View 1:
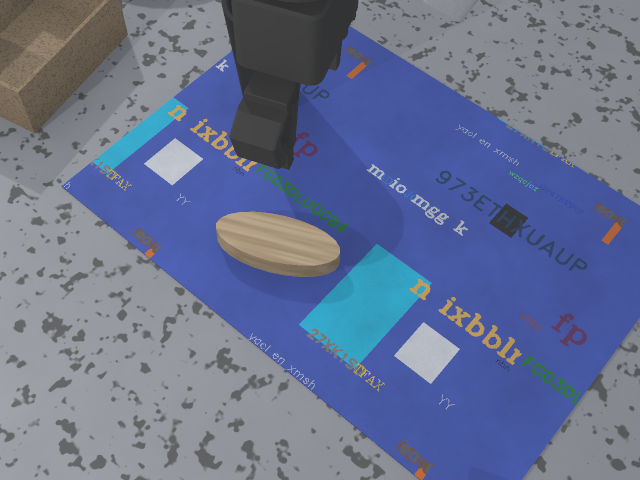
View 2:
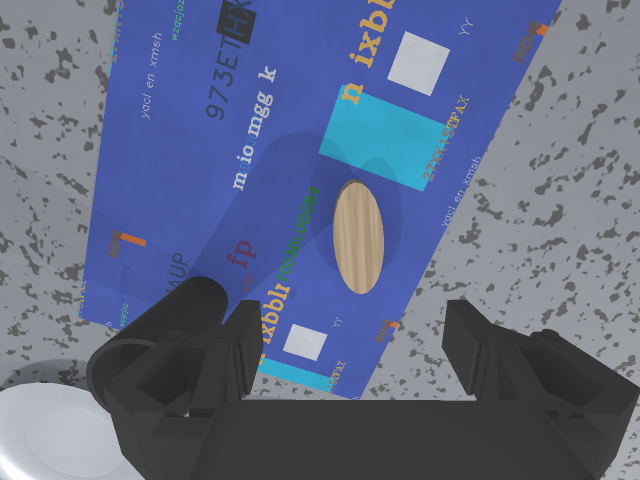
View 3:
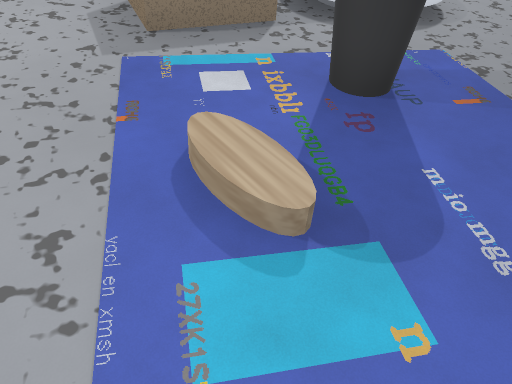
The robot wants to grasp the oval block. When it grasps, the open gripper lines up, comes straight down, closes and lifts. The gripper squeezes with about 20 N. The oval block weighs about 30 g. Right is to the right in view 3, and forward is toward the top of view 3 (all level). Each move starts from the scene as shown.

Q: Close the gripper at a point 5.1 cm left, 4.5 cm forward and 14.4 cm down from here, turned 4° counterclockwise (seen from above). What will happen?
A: It slips out as the fingers close.

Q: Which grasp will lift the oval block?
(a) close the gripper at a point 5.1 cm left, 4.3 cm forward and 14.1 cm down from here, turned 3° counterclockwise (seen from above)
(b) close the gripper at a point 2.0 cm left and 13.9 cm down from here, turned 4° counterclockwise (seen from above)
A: (b)

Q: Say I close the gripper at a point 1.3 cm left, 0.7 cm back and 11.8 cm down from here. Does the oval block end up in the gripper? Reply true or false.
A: false

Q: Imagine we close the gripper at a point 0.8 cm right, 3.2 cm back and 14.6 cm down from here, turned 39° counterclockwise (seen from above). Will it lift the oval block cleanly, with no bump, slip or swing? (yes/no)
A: no

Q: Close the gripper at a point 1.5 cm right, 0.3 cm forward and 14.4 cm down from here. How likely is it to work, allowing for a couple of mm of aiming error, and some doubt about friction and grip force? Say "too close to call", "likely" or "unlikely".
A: unlikely

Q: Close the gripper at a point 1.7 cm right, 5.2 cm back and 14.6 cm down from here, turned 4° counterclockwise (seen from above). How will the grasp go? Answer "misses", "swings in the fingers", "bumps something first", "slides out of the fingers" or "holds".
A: misses
